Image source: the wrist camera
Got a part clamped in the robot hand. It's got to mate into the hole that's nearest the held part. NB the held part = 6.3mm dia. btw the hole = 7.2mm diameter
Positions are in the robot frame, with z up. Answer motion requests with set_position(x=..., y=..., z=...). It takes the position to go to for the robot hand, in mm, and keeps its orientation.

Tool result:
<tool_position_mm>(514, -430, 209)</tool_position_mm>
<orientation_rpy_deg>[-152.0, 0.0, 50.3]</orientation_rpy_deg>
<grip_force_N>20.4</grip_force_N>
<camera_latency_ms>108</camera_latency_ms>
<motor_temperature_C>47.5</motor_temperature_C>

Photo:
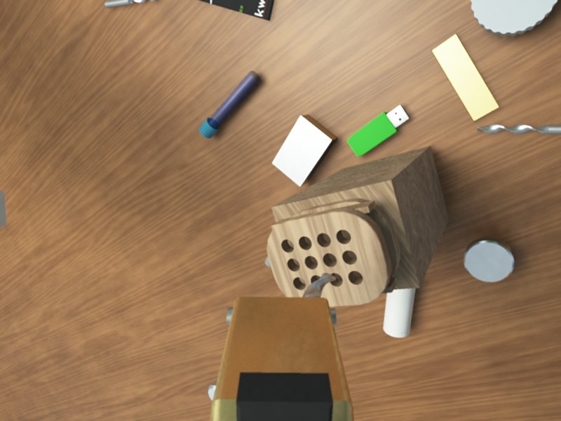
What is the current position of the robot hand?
(514, -430, 209)
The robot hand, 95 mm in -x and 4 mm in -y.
set_position(x=419, y=-434, z=209)
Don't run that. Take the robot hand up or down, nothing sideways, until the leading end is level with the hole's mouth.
set_position(x=514, y=-430, z=183)
